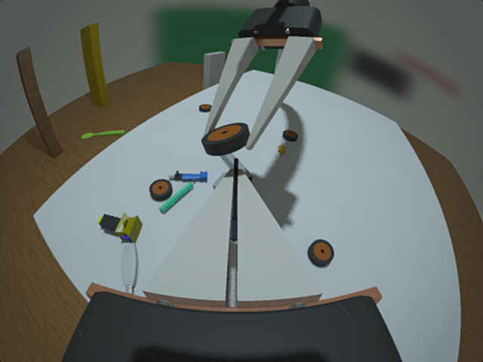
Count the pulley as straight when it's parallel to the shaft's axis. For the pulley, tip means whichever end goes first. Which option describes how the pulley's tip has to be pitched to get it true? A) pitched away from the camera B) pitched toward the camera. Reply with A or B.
B
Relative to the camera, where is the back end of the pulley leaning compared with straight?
Toward the camera
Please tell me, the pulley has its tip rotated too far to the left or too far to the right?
Too far to the right.
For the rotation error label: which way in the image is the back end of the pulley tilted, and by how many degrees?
Left, 18°
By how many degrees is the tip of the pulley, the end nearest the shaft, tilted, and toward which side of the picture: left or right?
18° to the right
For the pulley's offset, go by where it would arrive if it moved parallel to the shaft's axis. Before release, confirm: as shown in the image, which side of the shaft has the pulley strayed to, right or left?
Left
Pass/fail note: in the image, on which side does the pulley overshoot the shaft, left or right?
Left
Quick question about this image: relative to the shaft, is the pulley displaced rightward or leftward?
It's displaced leftward.
